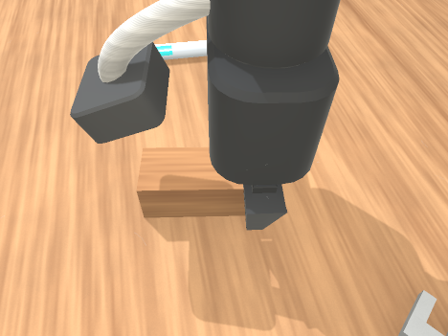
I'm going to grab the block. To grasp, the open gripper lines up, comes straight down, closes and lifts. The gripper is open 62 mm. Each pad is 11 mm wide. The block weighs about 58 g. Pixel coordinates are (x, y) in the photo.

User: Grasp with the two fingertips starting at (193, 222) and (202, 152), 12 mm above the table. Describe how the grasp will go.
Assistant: It's held firmly, and lifts cleanly.
